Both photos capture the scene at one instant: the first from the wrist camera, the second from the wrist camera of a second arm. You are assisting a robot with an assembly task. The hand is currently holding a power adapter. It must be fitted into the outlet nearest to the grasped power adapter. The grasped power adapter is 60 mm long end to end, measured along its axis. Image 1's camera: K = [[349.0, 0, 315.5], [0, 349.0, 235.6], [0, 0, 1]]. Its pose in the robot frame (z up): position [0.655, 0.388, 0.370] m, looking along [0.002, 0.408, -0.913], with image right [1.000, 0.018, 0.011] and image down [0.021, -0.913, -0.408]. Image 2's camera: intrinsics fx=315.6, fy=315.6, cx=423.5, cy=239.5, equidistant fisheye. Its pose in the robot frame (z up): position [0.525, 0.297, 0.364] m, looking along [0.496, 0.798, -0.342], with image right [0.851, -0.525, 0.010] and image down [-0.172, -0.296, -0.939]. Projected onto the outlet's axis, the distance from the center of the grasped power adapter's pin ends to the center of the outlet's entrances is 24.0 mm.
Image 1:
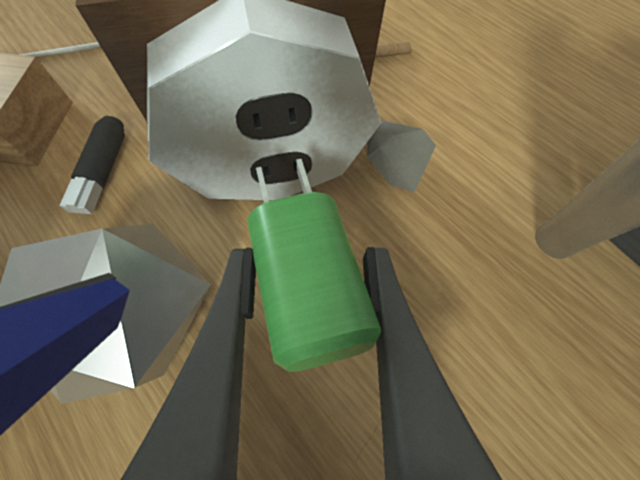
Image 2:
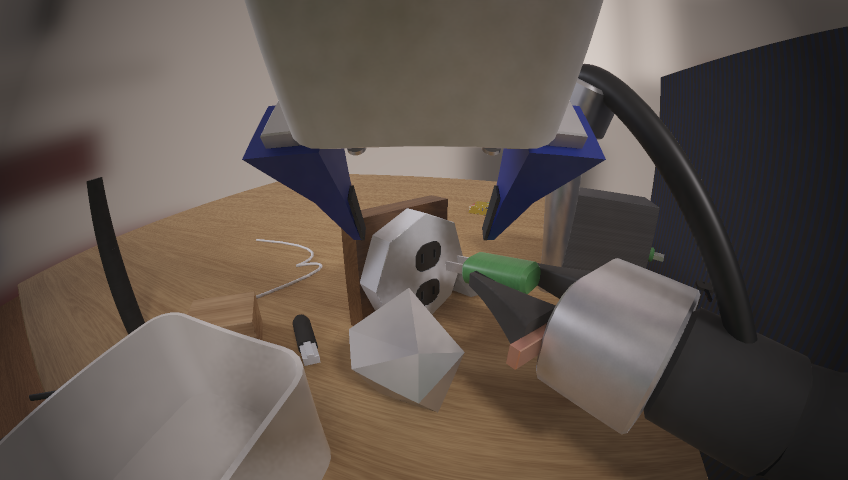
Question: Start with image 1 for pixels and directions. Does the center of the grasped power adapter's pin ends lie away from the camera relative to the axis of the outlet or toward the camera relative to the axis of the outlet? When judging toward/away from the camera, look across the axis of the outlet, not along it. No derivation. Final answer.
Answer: toward

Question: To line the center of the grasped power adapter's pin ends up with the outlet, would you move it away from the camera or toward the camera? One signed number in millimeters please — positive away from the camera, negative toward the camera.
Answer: 3.6

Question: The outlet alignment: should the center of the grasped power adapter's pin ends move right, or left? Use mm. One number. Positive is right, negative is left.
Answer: 2.0

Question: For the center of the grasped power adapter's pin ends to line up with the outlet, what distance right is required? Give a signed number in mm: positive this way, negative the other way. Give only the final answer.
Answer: 2.0

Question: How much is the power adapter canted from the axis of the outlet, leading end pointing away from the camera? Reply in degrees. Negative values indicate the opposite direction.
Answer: 7

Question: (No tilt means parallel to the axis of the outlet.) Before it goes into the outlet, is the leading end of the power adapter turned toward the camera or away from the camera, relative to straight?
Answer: away

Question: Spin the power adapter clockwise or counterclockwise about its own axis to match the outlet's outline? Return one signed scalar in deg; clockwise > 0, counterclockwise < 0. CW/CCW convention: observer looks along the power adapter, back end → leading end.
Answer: 0

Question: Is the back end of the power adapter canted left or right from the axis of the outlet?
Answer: right

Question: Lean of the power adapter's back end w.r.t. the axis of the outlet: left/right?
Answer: right
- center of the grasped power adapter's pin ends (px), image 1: x=279, y=169
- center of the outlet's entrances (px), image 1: x=274, y=118
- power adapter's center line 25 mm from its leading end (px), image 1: x=297, y=234
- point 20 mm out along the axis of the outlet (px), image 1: x=284, y=164
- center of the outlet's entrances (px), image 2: x=428, y=256
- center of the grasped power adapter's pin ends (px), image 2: x=452, y=262
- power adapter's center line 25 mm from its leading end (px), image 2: x=483, y=269
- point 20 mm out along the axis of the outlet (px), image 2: x=449, y=264
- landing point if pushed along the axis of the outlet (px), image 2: x=426, y=252
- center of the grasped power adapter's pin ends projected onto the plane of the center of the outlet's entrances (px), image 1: x=267, y=112
